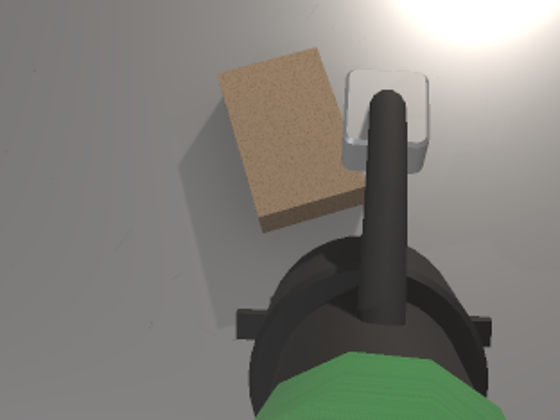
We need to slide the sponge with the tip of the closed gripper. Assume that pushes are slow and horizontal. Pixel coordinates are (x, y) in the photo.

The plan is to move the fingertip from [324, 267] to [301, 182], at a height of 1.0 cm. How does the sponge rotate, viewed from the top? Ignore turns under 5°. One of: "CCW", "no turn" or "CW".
no turn
